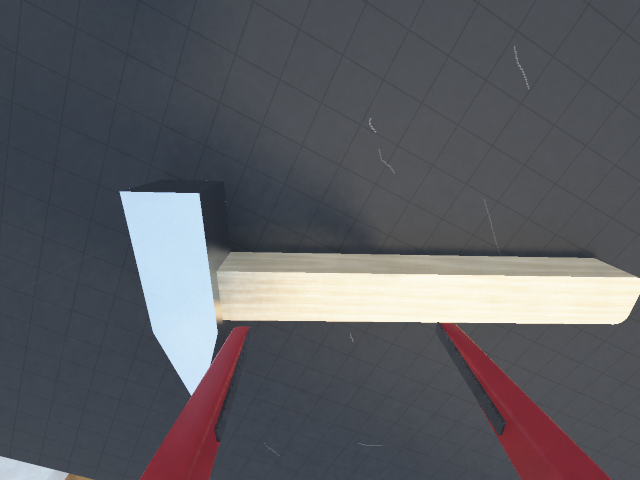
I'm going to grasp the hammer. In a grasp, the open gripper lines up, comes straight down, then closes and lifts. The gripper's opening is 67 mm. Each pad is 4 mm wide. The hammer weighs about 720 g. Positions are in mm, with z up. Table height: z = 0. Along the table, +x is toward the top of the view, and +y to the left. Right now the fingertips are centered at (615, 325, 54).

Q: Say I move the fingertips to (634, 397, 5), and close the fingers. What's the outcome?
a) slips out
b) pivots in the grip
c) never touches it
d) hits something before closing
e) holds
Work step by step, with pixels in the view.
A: Open fingertips: (127, 237) and (260, 235)
Their height above the table: 5 mm
Way in: clear.
The fingers overlap it by 25 mm from their tips.
Width at the pads: 29 mm
Once gripped, the pads press on it head-on.
Weight: about 720 g
Center of mass: (218, 281), 23 mm horizontally from the middle of where it's gripped
The pads can hold that.
Answer: e

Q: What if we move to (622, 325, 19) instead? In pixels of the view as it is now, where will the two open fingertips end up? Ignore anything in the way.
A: (266, 269) and (406, 267)

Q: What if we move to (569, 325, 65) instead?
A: (257, 446) and (429, 442)

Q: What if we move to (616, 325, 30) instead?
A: (264, 292) and (413, 290)

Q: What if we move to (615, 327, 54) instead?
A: (245, 330) and (428, 327)

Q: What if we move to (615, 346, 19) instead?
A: (224, 283) and (362, 281)

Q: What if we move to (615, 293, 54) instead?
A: (340, 329) and (521, 325)

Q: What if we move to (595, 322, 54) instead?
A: (265, 371) and (436, 368)
